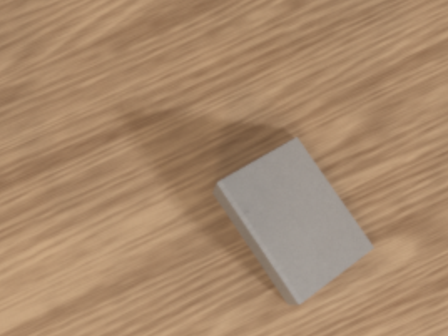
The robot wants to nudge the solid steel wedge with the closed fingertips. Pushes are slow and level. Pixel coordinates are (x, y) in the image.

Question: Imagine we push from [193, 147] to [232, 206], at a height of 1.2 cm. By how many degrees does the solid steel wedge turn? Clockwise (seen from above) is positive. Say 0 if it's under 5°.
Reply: -8
